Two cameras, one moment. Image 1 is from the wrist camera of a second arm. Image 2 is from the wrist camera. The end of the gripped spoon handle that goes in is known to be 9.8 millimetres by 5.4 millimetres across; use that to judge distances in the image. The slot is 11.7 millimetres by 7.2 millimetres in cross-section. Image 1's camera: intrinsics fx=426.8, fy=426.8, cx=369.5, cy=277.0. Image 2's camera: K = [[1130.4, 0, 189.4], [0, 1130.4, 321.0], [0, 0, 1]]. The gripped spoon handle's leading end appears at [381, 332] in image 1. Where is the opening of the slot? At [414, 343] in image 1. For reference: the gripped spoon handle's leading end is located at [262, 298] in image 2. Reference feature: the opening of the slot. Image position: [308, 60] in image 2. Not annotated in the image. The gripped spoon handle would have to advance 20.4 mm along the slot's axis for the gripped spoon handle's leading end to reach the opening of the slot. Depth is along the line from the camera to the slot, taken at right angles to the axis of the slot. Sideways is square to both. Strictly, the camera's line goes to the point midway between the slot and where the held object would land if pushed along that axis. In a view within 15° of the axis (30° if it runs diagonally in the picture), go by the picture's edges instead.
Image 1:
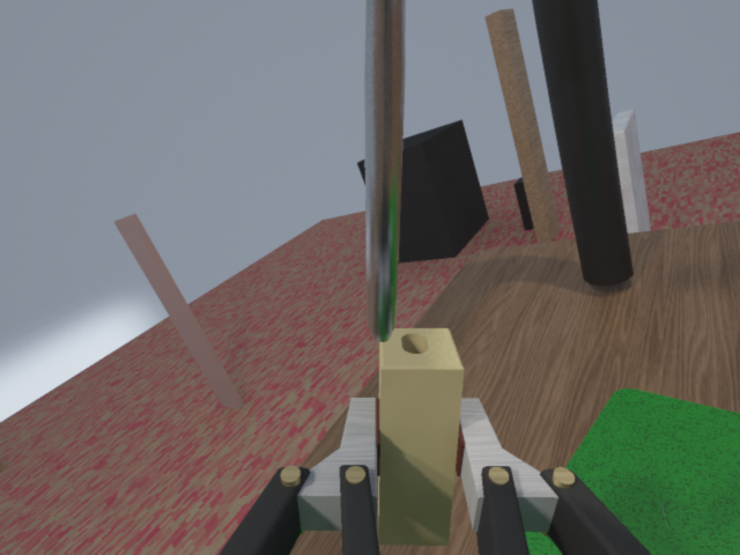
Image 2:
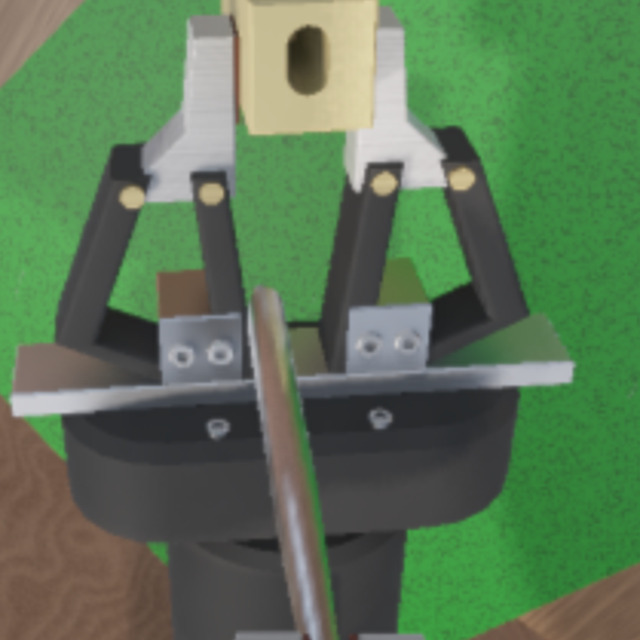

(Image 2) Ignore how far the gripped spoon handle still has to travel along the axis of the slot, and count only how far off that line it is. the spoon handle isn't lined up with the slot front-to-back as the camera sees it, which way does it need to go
forward, toward the camera
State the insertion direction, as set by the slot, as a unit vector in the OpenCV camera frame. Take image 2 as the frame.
[-0.05, -0.45, 0.89]
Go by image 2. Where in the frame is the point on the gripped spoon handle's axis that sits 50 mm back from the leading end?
[302, 540]
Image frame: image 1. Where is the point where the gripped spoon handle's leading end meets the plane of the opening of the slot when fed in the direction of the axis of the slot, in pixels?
[380, 420]
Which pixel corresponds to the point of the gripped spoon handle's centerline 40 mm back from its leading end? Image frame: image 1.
[384, 112]
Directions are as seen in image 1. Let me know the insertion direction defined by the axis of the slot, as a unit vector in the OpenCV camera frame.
[0.00, 0.94, 0.34]
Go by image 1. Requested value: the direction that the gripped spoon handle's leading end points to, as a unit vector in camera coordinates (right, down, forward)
[0.00, 0.85, 0.53]
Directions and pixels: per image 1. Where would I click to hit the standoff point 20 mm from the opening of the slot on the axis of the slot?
[417, 276]
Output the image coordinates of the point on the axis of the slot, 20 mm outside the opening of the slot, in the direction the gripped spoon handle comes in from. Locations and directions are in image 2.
[327, 94]
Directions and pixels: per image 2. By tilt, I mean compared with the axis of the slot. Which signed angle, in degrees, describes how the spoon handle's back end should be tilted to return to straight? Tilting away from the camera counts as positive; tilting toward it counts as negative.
-12°
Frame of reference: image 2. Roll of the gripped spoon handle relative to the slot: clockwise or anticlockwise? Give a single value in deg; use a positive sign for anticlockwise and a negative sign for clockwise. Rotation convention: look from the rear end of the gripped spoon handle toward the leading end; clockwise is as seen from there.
-2
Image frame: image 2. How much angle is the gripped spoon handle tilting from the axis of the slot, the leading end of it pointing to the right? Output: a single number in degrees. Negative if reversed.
4
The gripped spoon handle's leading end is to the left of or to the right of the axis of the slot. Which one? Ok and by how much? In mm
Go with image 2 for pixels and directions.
left, 20.1 mm
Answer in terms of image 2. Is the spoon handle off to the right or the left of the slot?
It's off to the left.
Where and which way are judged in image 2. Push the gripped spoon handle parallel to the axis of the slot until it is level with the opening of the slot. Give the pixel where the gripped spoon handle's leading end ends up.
[250, 248]
